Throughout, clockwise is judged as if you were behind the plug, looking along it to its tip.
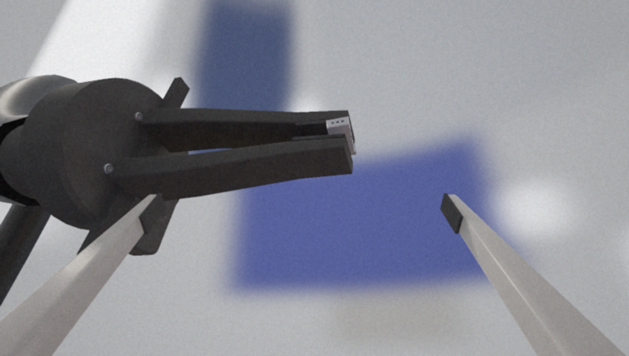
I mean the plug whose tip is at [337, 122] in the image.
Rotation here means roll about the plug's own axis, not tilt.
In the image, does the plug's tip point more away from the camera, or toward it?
toward
